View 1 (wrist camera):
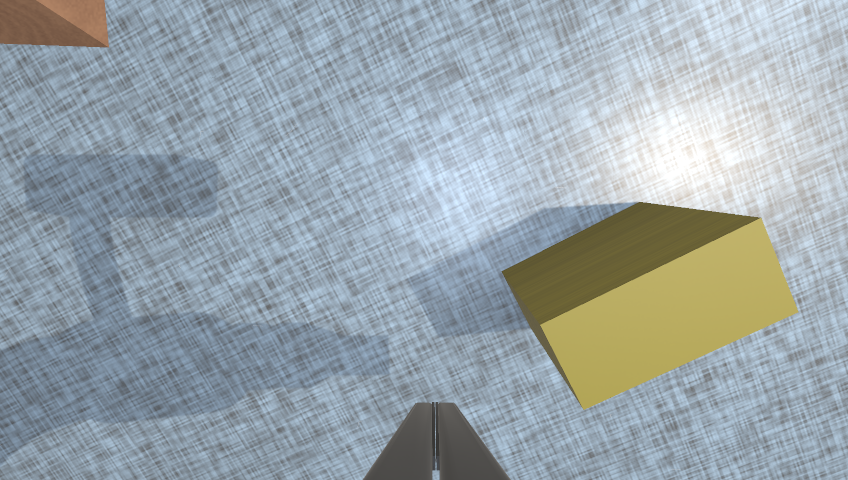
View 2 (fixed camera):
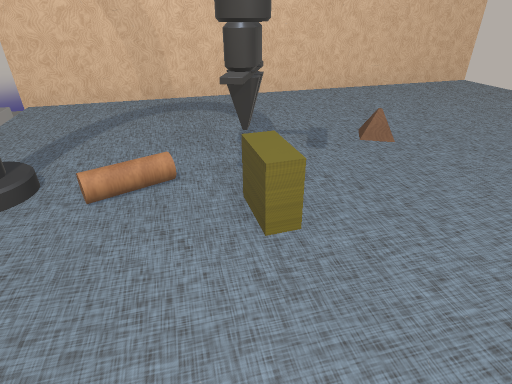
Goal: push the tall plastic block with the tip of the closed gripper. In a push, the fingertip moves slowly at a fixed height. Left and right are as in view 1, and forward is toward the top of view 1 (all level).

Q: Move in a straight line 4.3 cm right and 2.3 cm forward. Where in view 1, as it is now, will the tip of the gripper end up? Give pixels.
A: (564, 346)

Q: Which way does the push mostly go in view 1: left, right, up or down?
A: right

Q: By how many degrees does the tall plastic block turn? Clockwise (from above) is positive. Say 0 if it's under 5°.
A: 0
